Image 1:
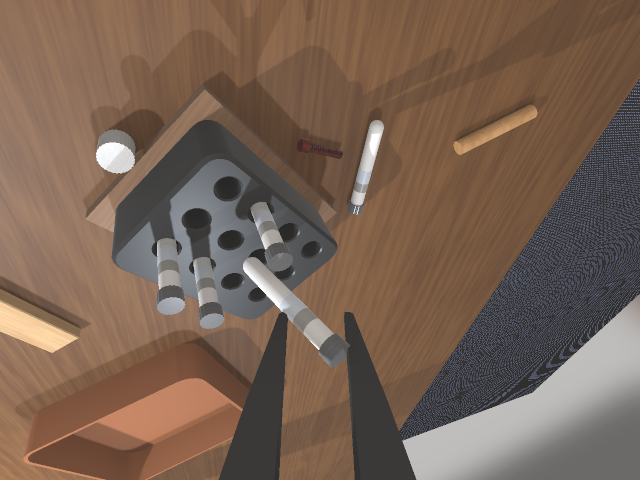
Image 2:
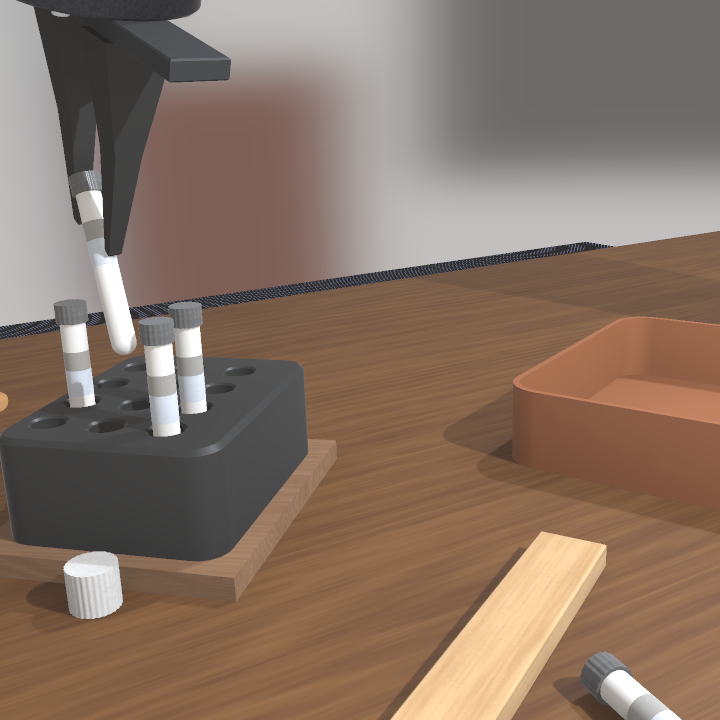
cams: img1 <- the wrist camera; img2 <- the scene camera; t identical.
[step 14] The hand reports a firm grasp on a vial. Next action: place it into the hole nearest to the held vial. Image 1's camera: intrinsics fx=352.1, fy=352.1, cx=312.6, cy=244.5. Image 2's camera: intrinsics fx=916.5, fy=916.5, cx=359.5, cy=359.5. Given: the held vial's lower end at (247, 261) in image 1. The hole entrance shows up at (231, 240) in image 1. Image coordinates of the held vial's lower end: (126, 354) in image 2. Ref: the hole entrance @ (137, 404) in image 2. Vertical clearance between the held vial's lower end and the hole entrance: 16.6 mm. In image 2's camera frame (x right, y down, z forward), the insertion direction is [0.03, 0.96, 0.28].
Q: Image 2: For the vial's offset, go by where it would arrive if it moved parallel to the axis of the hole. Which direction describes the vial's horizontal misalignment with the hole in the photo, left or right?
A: Left
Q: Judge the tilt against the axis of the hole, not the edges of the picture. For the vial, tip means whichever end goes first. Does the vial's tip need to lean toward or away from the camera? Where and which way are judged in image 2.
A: It needs to lean away from the camera.
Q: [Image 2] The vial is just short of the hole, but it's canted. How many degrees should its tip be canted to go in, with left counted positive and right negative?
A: +7°
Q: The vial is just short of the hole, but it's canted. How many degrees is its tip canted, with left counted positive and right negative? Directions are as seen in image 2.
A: -7°
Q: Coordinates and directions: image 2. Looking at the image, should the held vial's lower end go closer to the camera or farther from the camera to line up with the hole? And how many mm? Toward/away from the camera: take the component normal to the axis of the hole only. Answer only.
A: closer, 4 mm
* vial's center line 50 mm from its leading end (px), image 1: (318, 333)
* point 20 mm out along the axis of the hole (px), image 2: (131, 347)
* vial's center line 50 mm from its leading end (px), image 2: (92, 210)
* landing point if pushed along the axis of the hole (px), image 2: (131, 401)
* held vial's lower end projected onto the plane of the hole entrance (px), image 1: (240, 238)
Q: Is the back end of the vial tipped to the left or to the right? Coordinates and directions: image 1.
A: right
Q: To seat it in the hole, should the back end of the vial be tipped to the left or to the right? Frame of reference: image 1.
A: left
